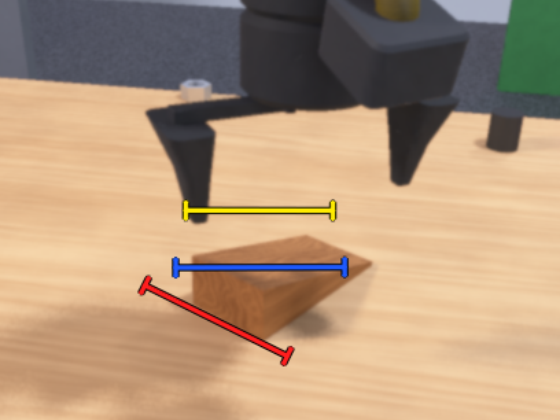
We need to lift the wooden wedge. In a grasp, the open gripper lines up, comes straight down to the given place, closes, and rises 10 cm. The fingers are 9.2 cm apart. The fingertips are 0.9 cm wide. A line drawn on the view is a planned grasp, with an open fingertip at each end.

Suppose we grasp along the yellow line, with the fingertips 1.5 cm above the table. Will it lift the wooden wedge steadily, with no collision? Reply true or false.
false
